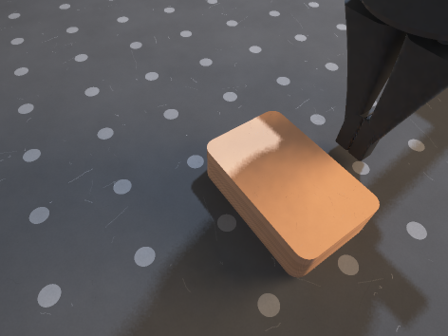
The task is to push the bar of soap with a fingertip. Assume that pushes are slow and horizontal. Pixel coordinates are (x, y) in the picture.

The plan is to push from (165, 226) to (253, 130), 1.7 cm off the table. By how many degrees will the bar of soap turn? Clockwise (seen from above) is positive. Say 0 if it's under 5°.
40
